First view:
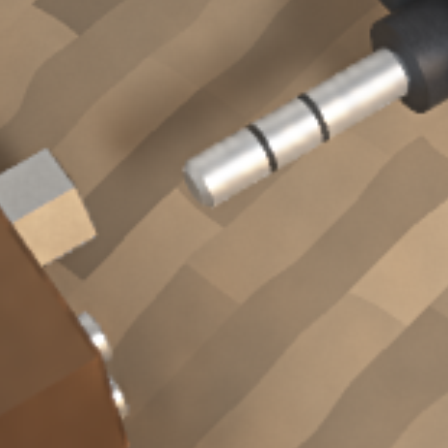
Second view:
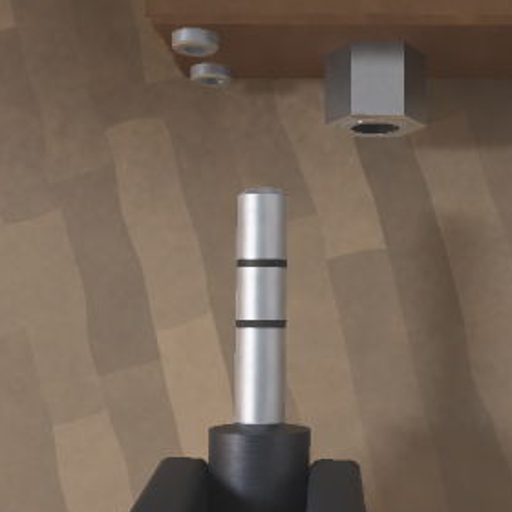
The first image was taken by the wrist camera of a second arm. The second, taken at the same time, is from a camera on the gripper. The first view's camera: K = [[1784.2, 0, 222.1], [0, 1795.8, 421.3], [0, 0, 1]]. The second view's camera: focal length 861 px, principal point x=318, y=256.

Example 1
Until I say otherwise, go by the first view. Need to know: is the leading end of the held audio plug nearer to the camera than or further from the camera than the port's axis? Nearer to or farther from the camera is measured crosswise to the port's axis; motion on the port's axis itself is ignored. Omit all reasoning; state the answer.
nearer
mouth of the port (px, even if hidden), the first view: x=71, y=193
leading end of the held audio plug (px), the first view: x=192, y=188
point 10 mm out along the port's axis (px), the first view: x=138, y=155
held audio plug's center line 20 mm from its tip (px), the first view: x=331, y=107
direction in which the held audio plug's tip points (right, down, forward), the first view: [-0.84, 0.51, -0.18]
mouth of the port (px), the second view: x=375, y=128
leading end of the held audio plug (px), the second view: x=262, y=189
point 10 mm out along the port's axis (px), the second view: x=375, y=199
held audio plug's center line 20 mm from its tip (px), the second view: x=260, y=347
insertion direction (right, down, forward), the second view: [0.01, -1.00, 0.08]
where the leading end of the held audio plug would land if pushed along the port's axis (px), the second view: x=264, y=109
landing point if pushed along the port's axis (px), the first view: x=119, y=231

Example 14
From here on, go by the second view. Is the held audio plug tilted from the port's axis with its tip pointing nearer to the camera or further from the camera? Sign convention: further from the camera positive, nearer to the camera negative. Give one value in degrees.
0
